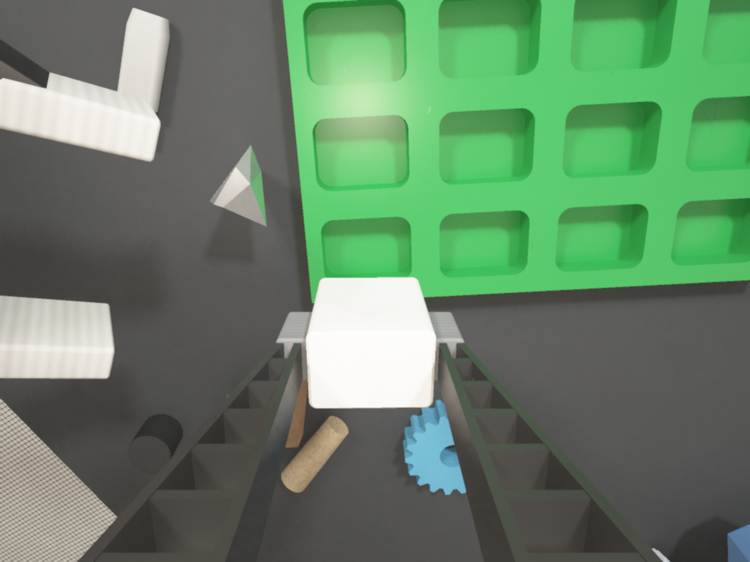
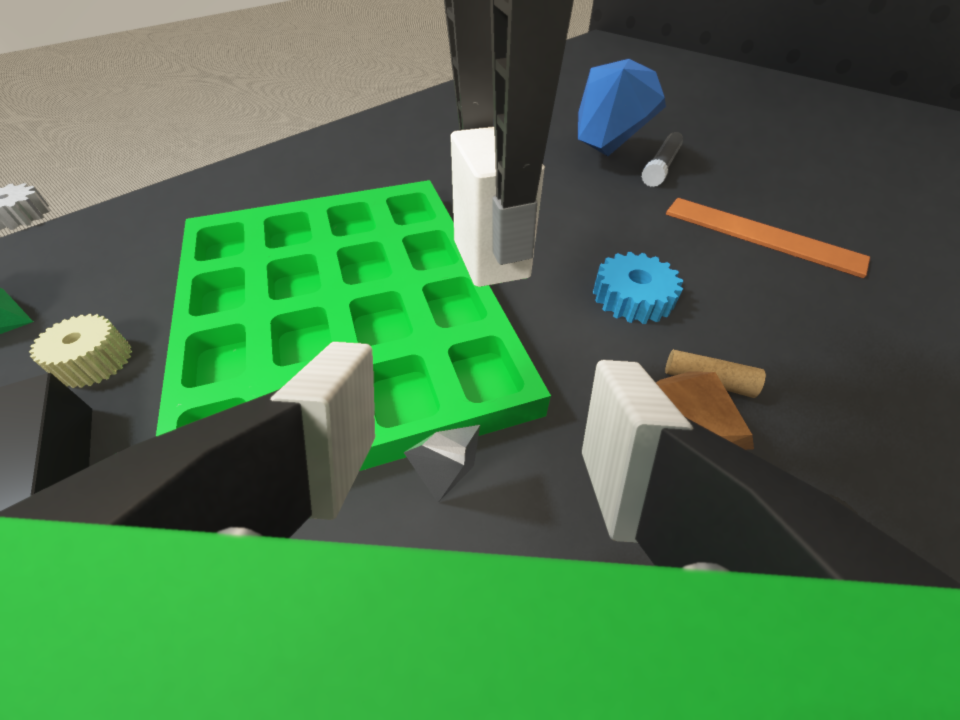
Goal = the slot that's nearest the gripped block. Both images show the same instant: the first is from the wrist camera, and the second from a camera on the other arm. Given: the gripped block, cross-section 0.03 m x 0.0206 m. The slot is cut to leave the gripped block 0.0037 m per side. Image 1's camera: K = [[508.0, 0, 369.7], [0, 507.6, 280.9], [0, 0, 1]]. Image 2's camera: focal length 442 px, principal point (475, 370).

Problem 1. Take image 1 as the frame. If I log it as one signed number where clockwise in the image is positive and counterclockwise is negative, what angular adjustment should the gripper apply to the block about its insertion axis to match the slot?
-3°
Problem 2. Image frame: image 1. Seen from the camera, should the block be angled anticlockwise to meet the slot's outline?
Yes
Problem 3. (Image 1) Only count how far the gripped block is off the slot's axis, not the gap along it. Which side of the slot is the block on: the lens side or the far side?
the far side
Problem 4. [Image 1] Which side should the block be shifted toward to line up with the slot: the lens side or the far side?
the lens side
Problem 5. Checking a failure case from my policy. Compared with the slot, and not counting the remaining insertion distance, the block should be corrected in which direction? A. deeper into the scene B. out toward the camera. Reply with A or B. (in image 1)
B
